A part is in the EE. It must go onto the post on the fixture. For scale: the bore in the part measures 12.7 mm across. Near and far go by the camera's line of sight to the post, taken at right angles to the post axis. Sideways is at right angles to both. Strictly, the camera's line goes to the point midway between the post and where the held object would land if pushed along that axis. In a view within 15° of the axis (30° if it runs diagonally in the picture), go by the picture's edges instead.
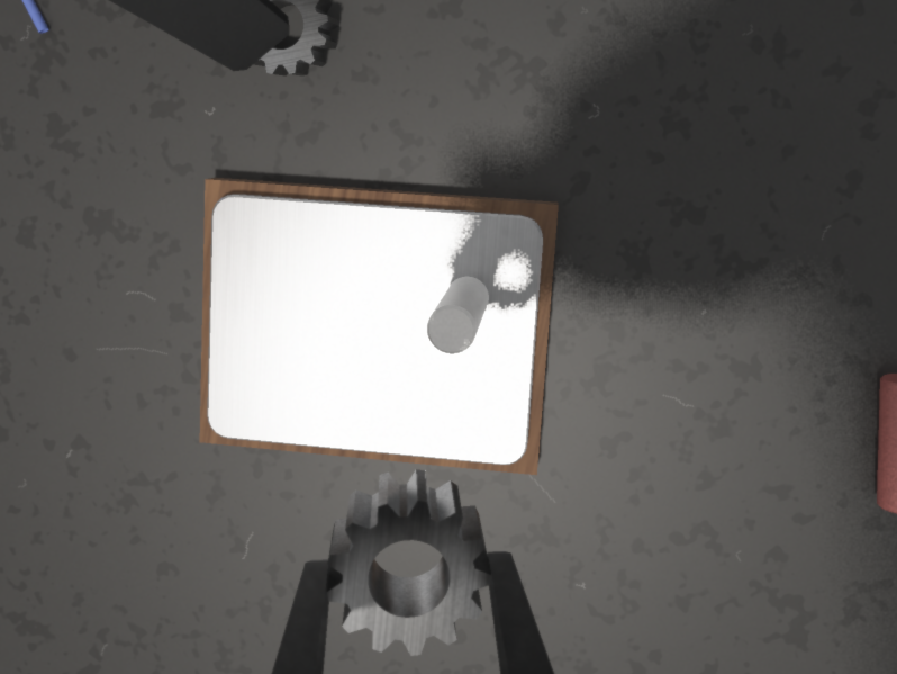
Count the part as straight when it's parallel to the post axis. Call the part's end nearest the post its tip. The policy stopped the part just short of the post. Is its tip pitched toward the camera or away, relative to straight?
Its tip is pitched away from the camera.

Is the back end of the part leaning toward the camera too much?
Yes

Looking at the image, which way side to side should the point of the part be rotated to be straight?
Right

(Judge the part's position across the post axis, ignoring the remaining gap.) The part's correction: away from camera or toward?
Toward the camera.

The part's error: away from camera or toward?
Away from the camera.
